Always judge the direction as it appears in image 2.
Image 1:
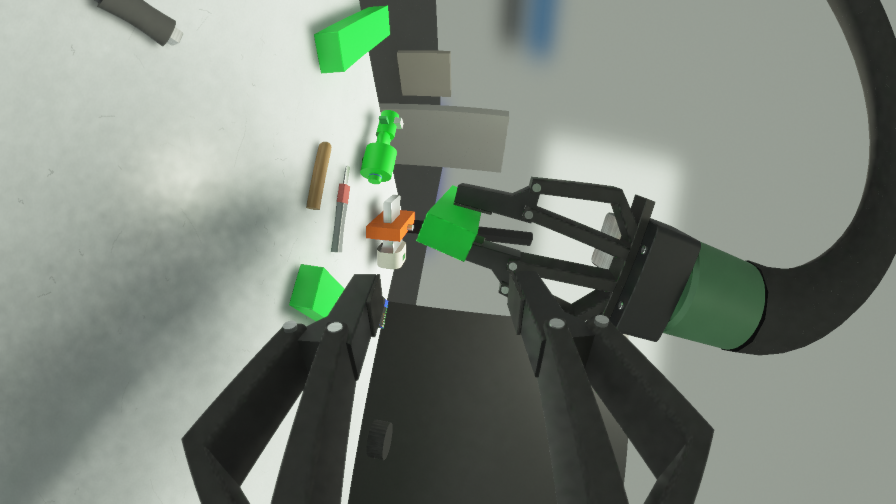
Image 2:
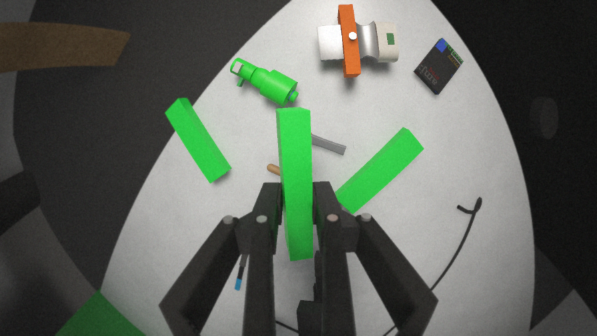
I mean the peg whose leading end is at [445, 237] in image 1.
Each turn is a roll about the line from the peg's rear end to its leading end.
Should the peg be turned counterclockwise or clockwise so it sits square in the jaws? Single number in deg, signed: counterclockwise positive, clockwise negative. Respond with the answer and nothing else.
-9
